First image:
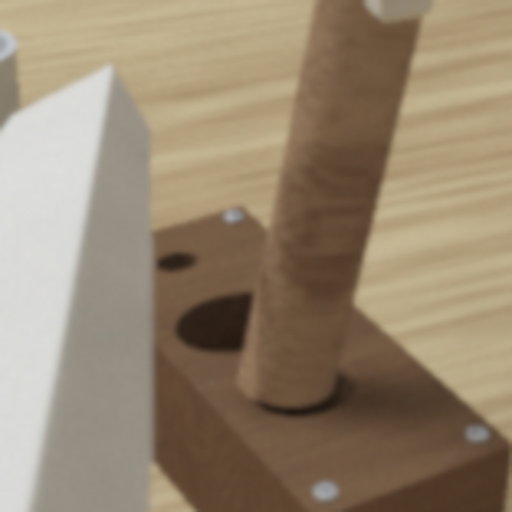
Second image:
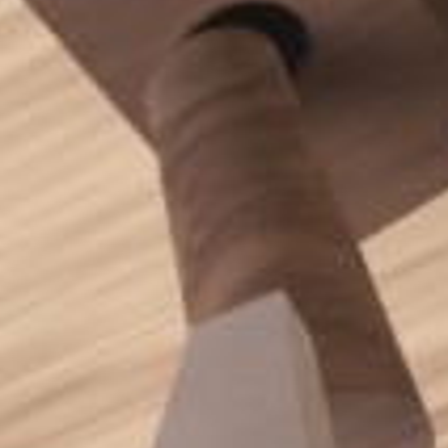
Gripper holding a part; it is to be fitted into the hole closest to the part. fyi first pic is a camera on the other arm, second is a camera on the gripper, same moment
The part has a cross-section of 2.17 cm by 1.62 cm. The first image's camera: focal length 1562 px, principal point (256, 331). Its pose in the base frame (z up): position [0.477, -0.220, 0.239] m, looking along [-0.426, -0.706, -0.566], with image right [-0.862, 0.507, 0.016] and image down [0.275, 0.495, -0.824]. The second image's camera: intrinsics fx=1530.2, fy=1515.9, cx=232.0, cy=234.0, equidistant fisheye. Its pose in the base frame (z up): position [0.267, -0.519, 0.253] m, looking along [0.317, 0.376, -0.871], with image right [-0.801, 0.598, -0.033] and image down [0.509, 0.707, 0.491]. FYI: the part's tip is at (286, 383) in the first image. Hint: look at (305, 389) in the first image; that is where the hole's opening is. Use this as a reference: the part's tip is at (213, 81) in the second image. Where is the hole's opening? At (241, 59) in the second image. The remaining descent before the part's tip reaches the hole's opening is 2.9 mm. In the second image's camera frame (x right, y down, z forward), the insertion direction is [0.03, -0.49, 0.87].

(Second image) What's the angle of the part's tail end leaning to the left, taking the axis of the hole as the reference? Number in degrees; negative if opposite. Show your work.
Tip at (213, 81)
50 mm back along its center line: (256, 228)
If it were straight, that would be at (196, 243)
The difference has a component of 59.1 px to the right
At about 8.13 px/mm, that's 59.1 / 8.13 = 7.3 mm
Its tail end leans asin(7.3 / 50) = 8° that way, so its tip points to the left
Answer: -8
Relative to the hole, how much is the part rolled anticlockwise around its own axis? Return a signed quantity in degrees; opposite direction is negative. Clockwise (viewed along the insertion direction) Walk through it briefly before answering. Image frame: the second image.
Across its tip, its midline runs from (152, 115) to (275, 48)
Matched to the hole, that would run from (158, 122) to (269, 40)
So it's rolled about 9° clockwise
Answer: -9
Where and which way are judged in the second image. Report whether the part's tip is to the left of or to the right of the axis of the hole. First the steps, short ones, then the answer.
Tip at (213, 81), hole at (241, 59)
Gap along the axis ≈ 2.9 mm
Pushed straight in, it lands at (214, 74)
Its miss has a component of 25.6 px to the left
Scale that way ≈ 6.51 px/mm
Offset = 25.6 / 6.51 = 3.9 mm
Answer: left
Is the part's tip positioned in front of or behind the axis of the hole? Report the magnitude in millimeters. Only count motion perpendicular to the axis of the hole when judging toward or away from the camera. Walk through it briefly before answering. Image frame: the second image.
The second image: tip at (213, 81), hole at (241, 59)
The first image: tip at (286, 383), hole at (305, 389)
Let g be the gap along the axis, d the offset away from the second image's camera, and s the offset to the right in the second image
s ≈ -3.9 mm
In the second image it looks 3.8 mm out along the axis: 0.39 g + 0.92 d + 0.02 s = 3.8
In the first image it looks 0.9 mm out along the axis: 0.8 g - 0.59 d - 0.08 s = 0.9
Solving: g = 2.9 mm, d = 3.0 mm
Answer: 3.0 mm behind
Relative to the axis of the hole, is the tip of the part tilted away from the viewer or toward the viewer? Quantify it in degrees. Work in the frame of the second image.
3 degrees away
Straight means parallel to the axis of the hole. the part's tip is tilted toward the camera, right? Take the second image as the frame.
no
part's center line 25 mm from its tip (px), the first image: (307, 286)
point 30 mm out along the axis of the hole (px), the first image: (310, 272)
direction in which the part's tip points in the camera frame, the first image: [-0.17, 0.82, 0.54]
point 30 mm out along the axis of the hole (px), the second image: (235, 144)
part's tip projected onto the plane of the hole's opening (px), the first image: (285, 394)
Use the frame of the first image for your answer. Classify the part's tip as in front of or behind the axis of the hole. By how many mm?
2.3 mm in front
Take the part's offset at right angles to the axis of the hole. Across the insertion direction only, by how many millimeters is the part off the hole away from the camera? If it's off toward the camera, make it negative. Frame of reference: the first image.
-2.3 mm
